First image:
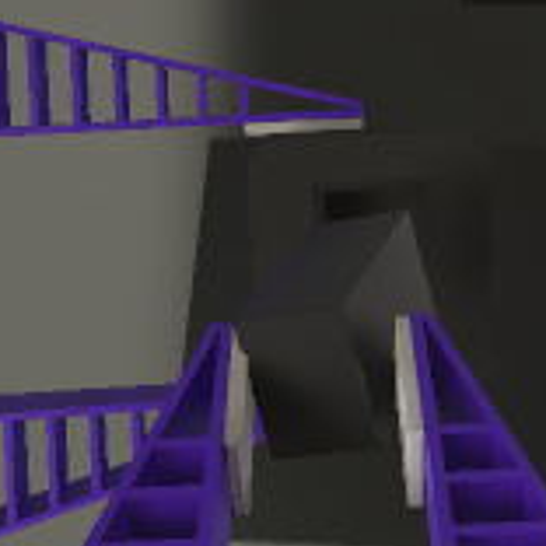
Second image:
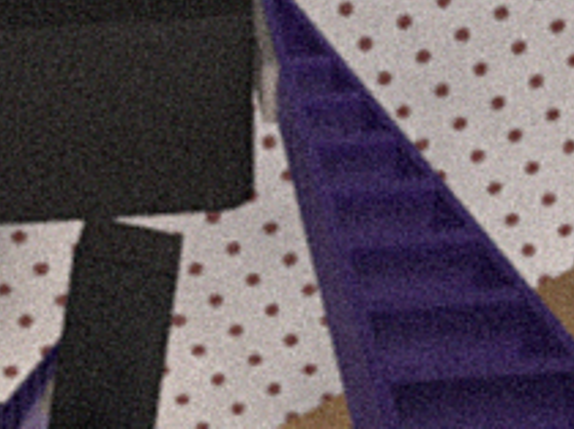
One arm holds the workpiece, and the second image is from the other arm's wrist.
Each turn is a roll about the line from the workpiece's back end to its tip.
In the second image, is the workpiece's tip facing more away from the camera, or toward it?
Toward

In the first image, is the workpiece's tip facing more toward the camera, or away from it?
Away

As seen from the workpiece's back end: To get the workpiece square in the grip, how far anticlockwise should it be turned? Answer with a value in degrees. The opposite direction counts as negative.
-12.2
